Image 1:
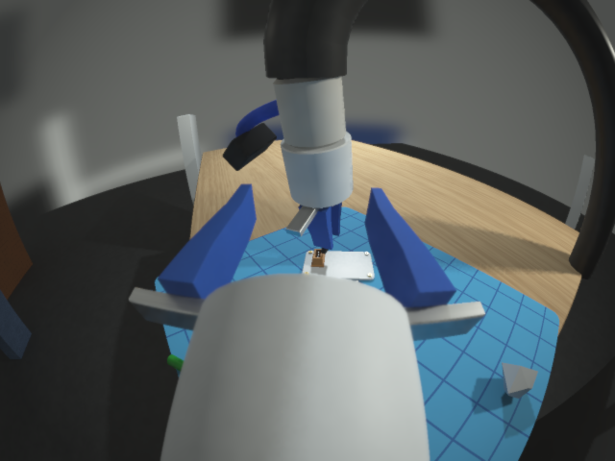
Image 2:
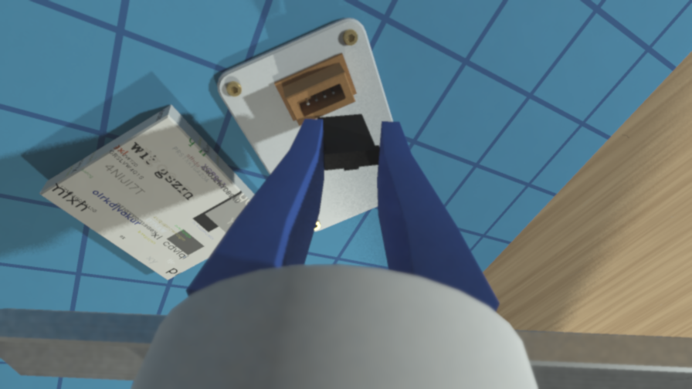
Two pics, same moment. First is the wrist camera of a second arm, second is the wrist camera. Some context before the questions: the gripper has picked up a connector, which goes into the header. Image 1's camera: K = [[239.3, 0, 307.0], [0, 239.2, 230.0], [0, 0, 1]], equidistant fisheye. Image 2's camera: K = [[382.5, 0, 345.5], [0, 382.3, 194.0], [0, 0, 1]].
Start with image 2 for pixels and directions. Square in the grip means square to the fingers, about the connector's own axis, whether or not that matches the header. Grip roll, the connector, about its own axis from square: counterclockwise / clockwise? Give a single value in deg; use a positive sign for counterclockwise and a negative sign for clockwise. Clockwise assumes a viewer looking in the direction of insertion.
-1
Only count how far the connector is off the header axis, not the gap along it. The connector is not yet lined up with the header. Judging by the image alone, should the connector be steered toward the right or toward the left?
Toward the left
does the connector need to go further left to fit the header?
yes
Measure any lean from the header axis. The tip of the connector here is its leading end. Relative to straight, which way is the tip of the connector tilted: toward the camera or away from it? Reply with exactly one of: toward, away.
toward
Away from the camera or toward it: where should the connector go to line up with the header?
Toward it
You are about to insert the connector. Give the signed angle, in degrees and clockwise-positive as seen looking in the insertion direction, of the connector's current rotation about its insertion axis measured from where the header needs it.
+20°
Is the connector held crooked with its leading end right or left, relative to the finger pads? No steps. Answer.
Left
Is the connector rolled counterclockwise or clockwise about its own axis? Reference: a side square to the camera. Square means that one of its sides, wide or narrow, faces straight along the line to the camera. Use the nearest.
Clockwise
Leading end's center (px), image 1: (325, 250)
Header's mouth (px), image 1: (318, 253)
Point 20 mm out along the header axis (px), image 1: (317, 238)
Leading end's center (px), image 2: (339, 122)
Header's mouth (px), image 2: (321, 100)
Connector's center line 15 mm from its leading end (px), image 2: (348, 149)
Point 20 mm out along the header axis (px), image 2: (333, 130)
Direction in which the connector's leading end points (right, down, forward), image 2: [-0.20, -0.68, 0.71]
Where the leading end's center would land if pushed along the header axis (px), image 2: (338, 118)
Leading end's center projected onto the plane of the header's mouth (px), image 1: (325, 252)
